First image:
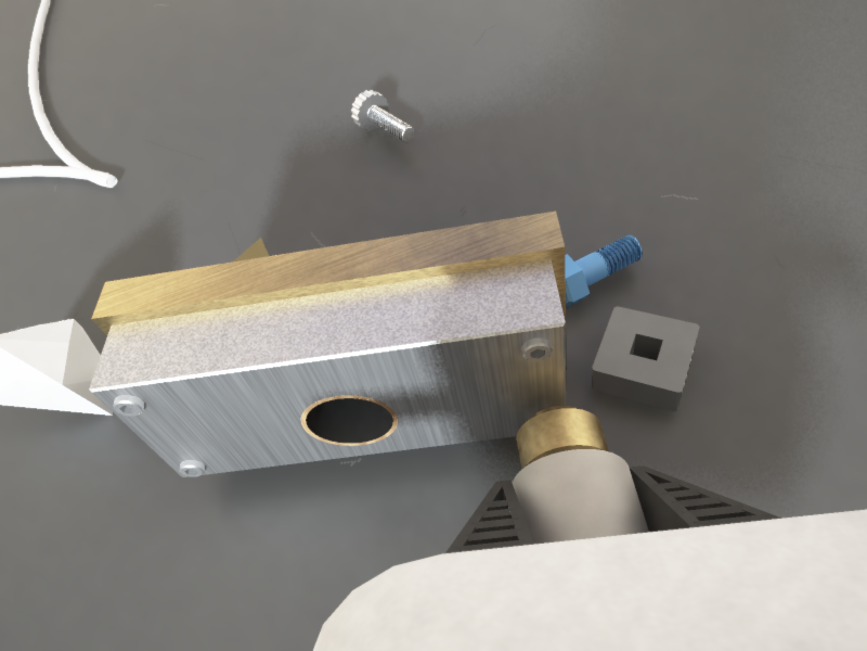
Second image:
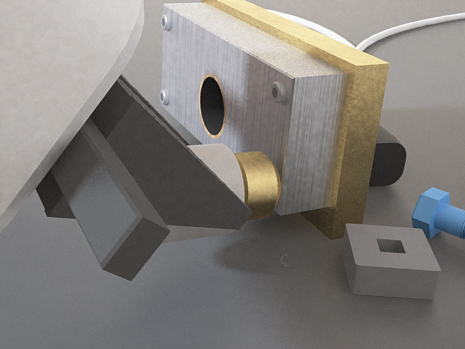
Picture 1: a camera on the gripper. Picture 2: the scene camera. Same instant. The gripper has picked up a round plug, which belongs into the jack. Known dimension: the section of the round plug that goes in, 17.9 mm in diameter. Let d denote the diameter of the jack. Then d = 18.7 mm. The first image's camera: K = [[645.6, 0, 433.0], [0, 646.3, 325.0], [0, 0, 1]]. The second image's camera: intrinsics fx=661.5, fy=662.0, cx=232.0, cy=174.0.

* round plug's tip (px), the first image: (556, 423)
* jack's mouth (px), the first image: (349, 421)
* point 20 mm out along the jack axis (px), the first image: (346, 510)
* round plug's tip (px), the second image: (268, 183)
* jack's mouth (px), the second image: (211, 106)
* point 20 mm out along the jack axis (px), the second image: (152, 111)
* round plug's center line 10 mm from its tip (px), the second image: (235, 187)
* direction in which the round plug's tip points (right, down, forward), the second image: [0.88, -0.09, 0.47]
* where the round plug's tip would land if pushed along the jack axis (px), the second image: (276, 182)
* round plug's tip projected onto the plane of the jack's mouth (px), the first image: (554, 412)
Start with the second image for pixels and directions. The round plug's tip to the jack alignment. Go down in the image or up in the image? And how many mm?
up, 24.4 mm
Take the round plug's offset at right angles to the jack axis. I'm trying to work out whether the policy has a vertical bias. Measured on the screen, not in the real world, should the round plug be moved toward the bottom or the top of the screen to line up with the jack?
Top
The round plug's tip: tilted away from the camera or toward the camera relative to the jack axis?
away
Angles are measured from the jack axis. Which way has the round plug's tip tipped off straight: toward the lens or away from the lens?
Away from the lens, by 3°.
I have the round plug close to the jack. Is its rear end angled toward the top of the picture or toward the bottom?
Top
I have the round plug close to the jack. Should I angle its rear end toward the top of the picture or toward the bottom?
Bottom
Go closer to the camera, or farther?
Farther.
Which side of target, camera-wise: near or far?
Near.
